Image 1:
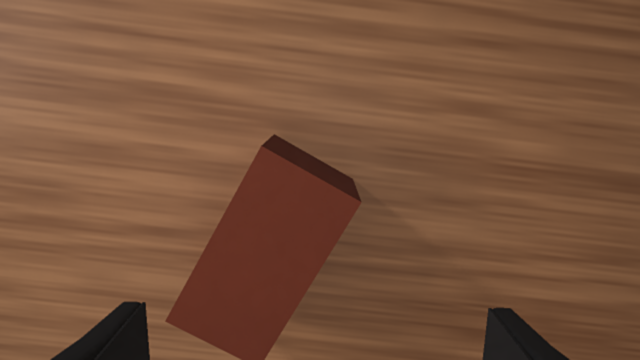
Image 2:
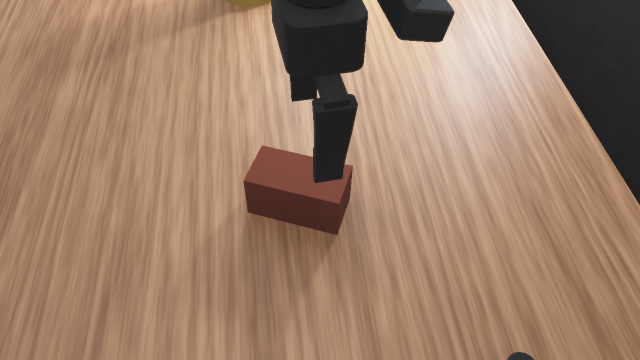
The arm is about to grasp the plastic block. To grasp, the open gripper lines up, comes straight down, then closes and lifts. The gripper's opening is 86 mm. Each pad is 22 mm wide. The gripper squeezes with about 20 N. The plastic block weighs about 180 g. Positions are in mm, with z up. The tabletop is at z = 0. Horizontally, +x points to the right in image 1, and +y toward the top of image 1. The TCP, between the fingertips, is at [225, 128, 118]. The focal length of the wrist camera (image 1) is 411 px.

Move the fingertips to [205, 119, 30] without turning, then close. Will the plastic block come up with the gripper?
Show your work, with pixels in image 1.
Open fingertips: [183, 246] and [365, 249]
Their height above the table: 30 mm
Way in: clear.
The fingers overlap it by 18 mm from their tips.
Width at the pads: 62 mm
Once gripped, the pads press on it about 10° from head-on.
Weight: about 180 g
Center of mass: [267, 243], 0 mm horizontally from the middle of where it's gripped
The pads can hold that.
Answer: Yes

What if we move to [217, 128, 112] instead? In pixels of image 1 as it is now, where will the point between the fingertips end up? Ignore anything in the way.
[284, 329]

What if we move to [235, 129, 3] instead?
[337, 211]

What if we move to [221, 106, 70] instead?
[307, 317]

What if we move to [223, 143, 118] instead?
[305, 288]
